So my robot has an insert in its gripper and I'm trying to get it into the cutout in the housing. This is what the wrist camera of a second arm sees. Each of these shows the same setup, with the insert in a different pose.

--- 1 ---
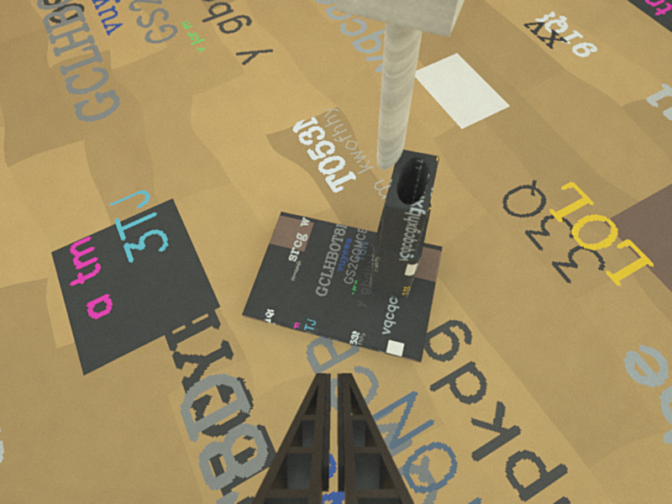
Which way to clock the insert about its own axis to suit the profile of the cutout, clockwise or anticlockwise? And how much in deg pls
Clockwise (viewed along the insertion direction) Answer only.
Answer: 7 deg anticlockwise

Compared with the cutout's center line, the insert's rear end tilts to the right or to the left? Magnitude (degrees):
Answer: 0 deg

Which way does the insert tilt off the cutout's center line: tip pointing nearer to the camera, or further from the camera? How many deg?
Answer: 3 deg further

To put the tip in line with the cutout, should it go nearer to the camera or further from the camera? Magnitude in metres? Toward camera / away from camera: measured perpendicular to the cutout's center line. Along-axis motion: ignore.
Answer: 0.0085 m nearer

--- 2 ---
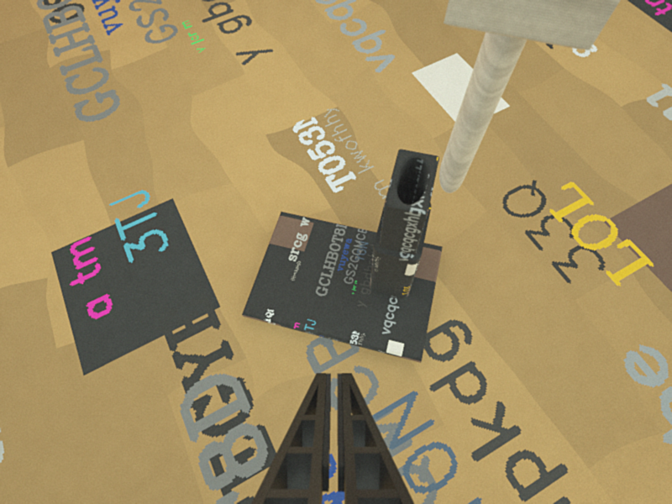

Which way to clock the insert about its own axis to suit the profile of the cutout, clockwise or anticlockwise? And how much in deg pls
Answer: 2 deg anticlockwise

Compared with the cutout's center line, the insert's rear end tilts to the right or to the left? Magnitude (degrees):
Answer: 1 deg right

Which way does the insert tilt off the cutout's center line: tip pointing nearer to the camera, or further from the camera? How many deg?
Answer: 2 deg further

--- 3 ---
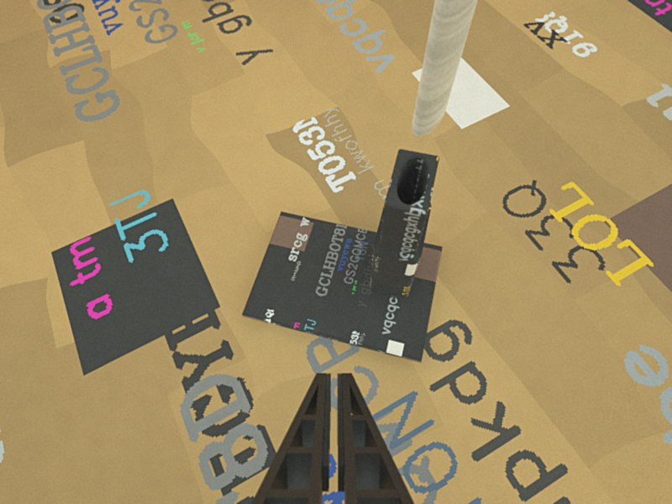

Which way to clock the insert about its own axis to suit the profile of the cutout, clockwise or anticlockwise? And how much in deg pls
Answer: 17 deg anticlockwise

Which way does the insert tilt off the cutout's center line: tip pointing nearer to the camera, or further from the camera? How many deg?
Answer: 4 deg further

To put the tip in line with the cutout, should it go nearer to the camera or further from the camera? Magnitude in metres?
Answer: 0.0110 m nearer

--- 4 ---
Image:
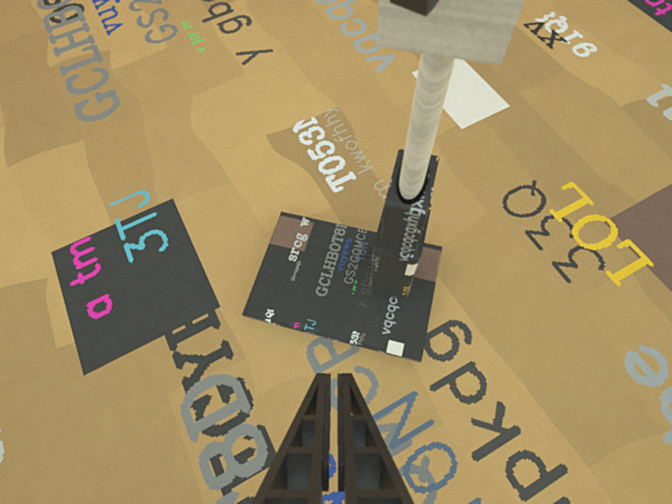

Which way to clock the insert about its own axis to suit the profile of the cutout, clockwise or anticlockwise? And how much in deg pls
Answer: 0 deg

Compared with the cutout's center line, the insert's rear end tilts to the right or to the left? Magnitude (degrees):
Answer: 0 deg

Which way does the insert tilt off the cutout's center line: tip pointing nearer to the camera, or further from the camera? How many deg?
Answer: 0 deg

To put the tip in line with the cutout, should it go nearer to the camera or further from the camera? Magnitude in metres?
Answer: 0.0005 m nearer
